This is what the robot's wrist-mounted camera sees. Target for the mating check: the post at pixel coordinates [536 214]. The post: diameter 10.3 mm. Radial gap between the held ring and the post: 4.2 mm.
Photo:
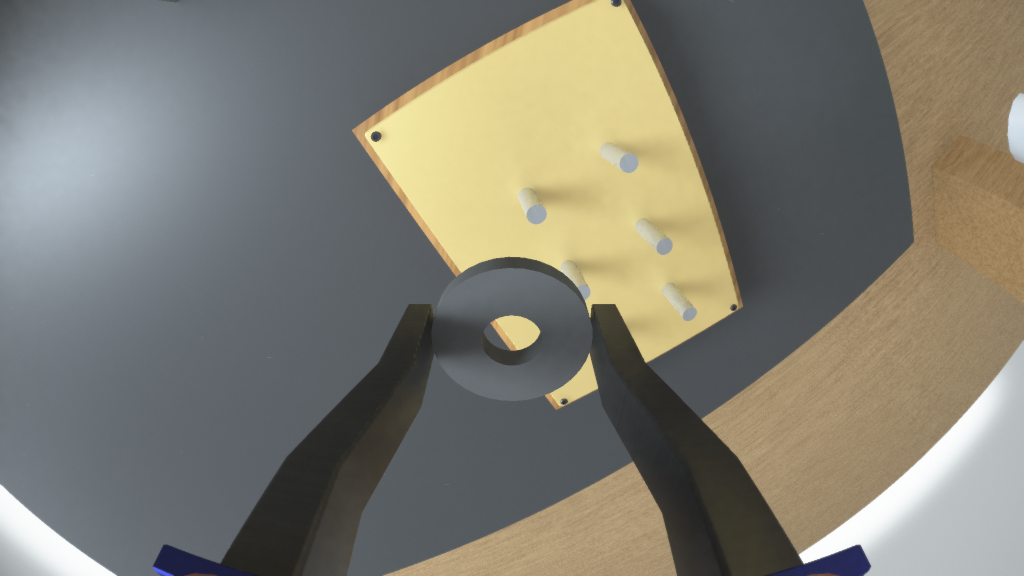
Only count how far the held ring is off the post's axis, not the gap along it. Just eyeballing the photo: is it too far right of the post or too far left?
It's too far left.
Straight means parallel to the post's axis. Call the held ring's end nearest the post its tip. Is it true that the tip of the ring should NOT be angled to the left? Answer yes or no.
no
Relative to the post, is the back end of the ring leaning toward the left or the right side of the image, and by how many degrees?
Toward the left side, 6 degrees
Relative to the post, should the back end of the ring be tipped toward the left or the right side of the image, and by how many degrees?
Toward the right side, 6 degrees
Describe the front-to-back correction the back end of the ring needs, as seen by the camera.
Leaning away from the camera
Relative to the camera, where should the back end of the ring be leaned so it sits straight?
Away from the camera
